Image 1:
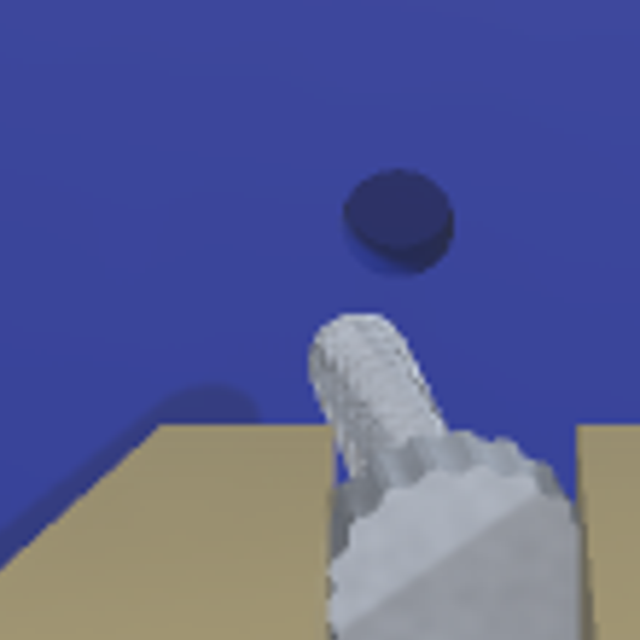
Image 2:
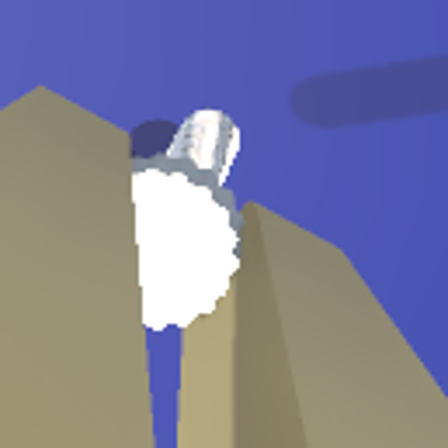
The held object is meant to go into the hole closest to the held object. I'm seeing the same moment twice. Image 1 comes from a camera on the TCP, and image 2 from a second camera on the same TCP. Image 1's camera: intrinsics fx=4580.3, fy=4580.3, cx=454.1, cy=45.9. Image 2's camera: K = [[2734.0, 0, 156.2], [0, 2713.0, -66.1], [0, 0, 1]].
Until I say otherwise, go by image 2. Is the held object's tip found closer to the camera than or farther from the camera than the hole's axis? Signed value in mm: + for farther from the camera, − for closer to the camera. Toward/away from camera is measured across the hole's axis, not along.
-1.9

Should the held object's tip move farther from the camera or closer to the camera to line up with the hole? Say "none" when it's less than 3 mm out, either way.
none

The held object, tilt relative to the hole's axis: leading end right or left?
Right

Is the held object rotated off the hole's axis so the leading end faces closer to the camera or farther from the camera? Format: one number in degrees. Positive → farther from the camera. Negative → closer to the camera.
5.1

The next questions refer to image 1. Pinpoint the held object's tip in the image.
(357, 358)

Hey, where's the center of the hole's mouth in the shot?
(398, 223)

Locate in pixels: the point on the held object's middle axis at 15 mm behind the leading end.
(444, 553)

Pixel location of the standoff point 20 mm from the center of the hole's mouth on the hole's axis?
(388, 473)

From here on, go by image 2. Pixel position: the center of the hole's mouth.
(157, 150)

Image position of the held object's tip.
(209, 136)

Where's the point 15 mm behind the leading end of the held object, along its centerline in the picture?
(164, 228)

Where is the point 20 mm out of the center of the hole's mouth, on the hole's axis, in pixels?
(158, 314)

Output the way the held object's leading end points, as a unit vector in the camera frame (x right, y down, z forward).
[0.15, -0.20, 0.97]

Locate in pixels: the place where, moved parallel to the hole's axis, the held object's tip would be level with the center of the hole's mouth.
(208, 113)

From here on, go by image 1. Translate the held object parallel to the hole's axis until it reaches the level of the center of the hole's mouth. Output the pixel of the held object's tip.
(359, 319)

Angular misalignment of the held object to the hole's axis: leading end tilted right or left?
Left

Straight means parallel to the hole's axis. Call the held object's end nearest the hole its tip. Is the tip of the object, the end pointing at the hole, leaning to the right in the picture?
No
